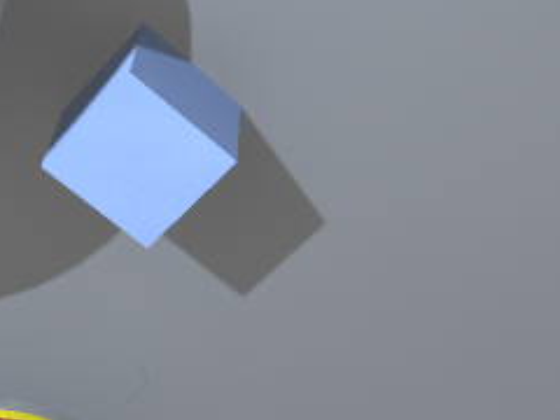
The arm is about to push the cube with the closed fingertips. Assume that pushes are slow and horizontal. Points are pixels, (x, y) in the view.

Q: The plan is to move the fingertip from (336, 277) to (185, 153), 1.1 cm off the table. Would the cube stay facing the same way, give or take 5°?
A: Yes
